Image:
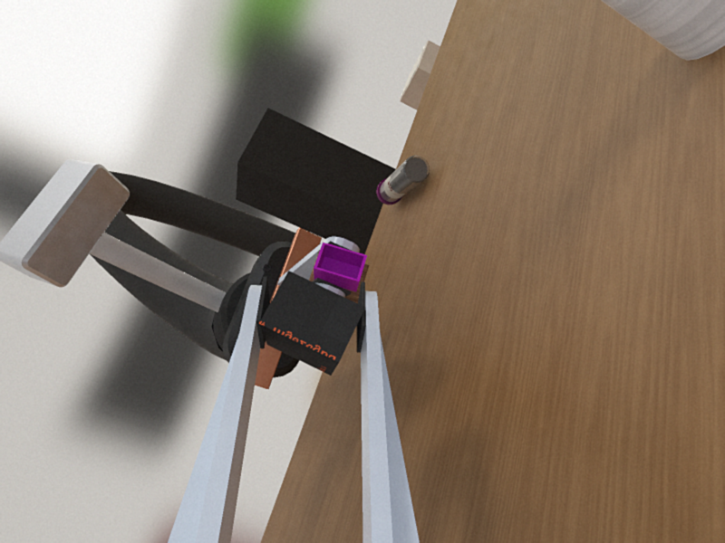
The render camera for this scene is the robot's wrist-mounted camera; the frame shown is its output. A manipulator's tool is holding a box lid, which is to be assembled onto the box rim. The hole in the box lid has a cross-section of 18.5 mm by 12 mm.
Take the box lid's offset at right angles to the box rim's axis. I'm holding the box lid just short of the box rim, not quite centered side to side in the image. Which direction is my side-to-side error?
Leftward.
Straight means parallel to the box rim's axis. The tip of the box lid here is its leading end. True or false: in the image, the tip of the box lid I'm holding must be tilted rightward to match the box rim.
True
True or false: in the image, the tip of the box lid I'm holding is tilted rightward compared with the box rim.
False
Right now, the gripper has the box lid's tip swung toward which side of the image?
Left
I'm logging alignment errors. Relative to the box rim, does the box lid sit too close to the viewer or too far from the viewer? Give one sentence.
It sits too close to the viewer.
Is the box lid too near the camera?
Yes
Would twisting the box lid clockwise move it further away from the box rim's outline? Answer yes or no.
Yes
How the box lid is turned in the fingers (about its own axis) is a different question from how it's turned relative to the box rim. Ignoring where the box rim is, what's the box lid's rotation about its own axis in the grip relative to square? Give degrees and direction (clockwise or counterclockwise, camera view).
23.2° clockwise
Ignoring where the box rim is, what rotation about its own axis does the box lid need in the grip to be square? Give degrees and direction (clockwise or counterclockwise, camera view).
23.2° counterclockwise
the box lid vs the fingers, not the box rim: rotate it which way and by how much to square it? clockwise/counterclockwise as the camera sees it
counterclockwise, 23.2°
